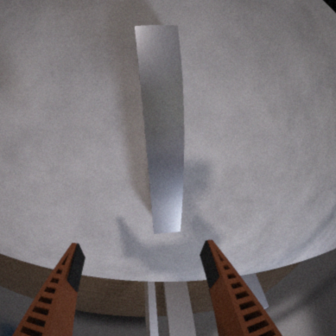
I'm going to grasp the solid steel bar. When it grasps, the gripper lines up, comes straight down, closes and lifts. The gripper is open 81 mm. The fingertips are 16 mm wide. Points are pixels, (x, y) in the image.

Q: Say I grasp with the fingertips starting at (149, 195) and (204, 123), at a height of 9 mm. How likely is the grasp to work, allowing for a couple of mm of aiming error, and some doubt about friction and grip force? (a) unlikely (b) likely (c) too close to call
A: a
